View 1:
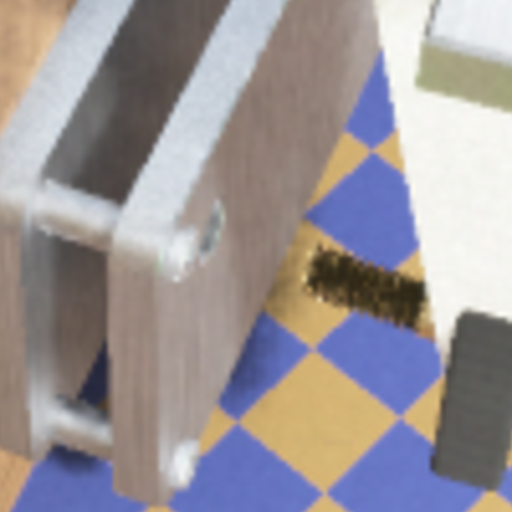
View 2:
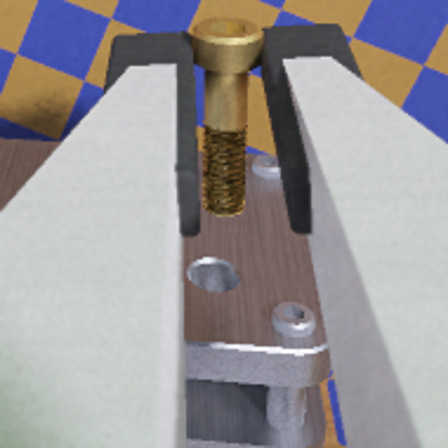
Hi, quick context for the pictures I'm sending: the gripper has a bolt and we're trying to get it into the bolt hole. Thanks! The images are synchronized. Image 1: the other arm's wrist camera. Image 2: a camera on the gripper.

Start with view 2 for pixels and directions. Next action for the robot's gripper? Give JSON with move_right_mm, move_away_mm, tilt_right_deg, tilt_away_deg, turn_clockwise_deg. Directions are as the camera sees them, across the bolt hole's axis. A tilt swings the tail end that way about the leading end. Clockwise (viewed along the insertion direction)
{"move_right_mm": -0.7, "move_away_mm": 0.2, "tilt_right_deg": 2, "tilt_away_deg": -2, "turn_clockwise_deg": 0}
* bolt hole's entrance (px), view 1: [213, 230]
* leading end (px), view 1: [309, 268]
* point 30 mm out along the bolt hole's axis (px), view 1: [481, 323]
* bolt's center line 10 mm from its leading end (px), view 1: [399, 299]
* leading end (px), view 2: [223, 206]
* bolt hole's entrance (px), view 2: [214, 274]
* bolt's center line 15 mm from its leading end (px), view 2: [225, 106]
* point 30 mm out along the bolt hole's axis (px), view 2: [225, 81]
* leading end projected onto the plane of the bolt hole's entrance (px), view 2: [219, 275]
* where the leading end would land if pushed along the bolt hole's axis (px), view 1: [210, 234]
